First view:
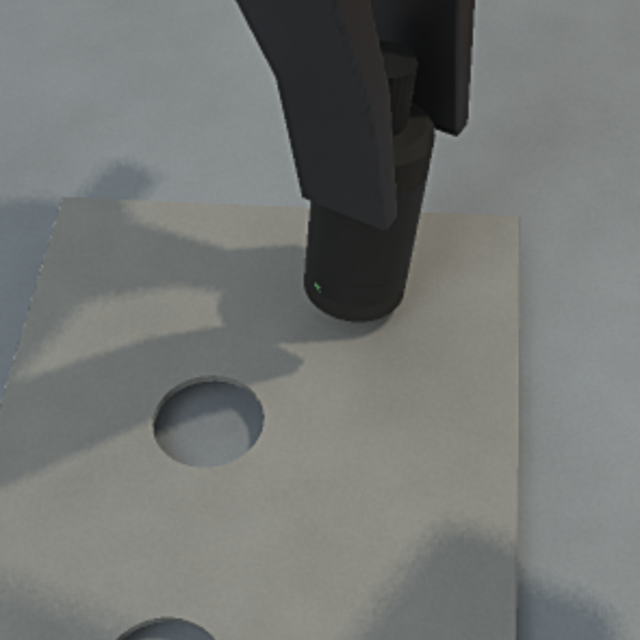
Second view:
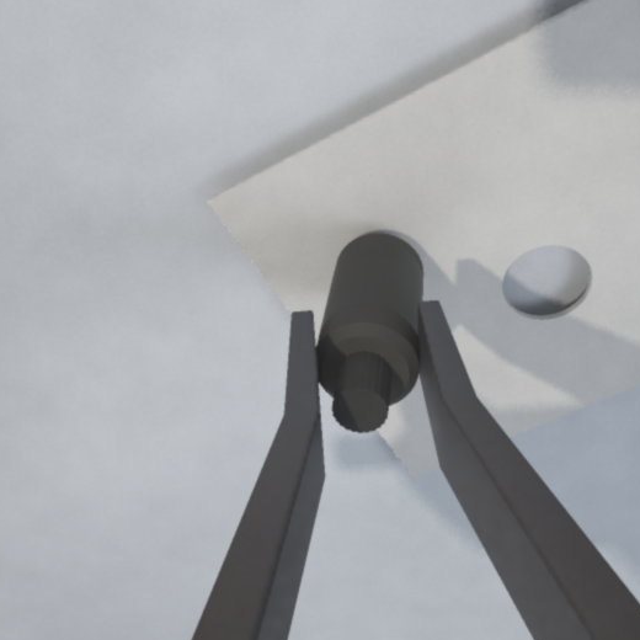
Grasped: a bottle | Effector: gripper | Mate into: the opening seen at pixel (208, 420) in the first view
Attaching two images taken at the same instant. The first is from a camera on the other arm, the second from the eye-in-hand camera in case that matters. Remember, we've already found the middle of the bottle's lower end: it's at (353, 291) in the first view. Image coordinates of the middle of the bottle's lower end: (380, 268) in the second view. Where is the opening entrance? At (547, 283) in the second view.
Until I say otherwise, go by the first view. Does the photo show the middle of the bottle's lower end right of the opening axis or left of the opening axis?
Right
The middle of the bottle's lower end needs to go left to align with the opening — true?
Yes
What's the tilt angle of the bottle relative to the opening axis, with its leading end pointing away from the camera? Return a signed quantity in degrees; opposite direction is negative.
-2.7
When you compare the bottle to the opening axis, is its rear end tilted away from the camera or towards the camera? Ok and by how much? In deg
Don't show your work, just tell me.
2.7° away
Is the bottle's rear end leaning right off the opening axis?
Yes
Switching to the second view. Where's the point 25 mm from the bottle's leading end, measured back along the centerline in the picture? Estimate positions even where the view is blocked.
(372, 323)
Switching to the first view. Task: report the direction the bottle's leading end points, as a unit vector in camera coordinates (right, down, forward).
[-0.07, 0.53, 0.84]
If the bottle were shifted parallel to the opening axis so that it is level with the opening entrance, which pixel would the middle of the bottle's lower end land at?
(353, 300)
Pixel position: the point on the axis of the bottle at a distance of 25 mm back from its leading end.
(366, 199)
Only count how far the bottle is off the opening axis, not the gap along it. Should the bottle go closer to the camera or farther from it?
Closer
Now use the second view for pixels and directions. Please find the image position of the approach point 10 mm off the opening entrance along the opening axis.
(555, 306)
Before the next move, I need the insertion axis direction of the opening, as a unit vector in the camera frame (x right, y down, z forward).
[-0.02, -0.49, 0.87]
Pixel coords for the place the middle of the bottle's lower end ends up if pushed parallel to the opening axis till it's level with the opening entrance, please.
(379, 262)
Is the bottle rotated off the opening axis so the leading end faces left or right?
Right
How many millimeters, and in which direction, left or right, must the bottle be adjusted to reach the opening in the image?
40.5 mm, right
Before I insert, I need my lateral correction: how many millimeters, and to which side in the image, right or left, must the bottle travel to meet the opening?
40.5 mm, right
